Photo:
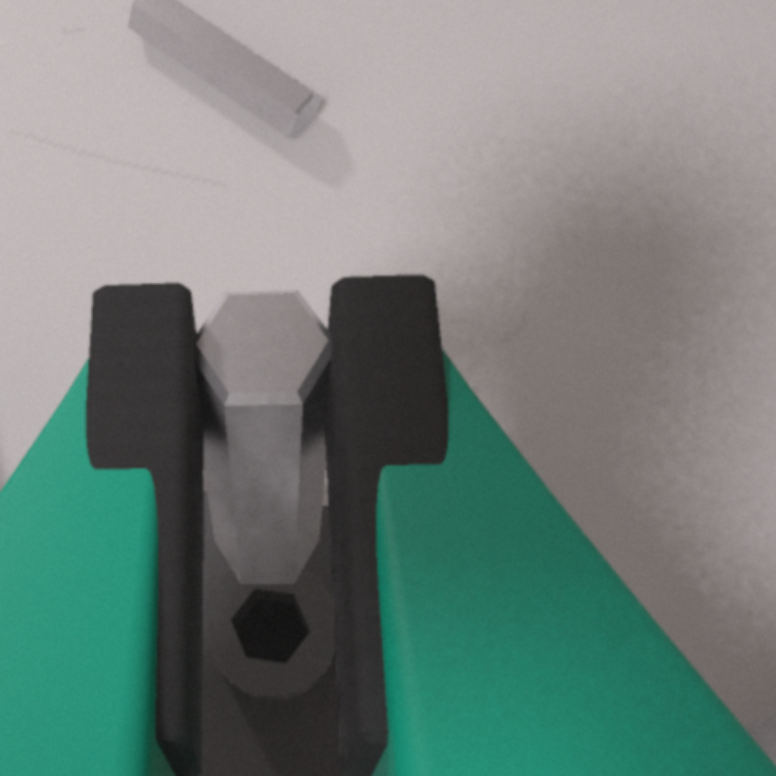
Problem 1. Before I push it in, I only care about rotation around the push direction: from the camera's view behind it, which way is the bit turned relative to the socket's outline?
Counterclockwise
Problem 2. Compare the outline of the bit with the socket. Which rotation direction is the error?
Counterclockwise
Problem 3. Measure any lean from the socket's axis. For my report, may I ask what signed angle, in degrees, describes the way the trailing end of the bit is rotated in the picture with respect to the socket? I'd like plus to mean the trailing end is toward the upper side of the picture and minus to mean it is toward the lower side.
+9°
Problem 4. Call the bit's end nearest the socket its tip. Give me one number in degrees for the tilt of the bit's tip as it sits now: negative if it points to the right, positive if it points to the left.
+2°
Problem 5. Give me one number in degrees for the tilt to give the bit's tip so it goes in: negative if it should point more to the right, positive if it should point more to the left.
-2°
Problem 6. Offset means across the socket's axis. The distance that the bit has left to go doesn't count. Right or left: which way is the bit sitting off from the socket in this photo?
right
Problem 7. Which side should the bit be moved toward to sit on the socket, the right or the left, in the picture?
left
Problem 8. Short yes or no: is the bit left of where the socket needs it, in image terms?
No
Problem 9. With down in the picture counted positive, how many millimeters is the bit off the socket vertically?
-3 mm
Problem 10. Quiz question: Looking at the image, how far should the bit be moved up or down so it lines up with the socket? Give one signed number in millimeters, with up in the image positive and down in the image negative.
-3 mm
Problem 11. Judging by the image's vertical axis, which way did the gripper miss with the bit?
Up
